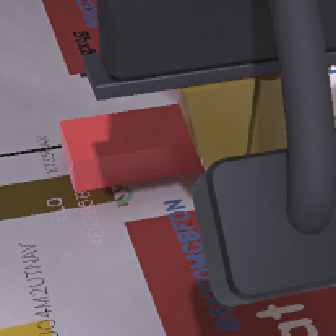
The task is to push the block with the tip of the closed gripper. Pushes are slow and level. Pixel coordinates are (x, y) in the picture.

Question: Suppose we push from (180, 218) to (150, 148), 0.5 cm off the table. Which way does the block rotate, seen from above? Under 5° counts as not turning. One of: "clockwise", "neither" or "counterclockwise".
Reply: neither
